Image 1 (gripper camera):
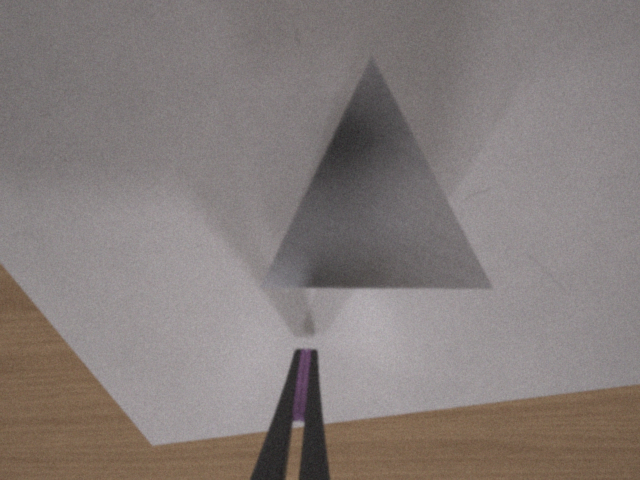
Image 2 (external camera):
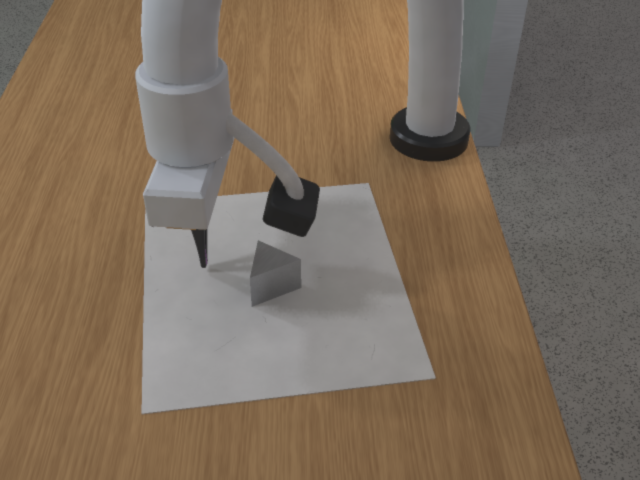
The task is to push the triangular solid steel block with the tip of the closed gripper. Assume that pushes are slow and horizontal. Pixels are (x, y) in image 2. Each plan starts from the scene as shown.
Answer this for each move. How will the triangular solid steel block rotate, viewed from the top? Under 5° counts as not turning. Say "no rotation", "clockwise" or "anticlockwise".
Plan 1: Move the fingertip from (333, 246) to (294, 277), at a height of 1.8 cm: clockwise
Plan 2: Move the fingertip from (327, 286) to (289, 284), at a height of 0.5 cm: no rotation
